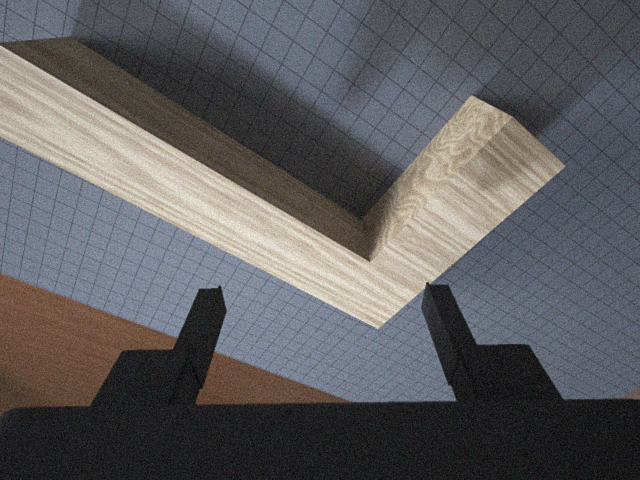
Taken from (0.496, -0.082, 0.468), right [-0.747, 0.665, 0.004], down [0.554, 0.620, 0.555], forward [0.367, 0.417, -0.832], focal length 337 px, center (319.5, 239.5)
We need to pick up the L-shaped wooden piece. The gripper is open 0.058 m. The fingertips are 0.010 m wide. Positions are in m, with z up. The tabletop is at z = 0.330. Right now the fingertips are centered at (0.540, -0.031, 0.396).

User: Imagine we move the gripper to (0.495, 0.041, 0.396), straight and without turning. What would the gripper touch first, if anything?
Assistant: Nothing

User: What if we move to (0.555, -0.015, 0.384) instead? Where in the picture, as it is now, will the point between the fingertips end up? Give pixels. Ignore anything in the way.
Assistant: (321, 319)

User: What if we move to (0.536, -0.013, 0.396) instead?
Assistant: (372, 321)

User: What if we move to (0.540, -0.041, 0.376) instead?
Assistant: (302, 238)

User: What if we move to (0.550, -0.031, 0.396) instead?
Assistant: (299, 312)
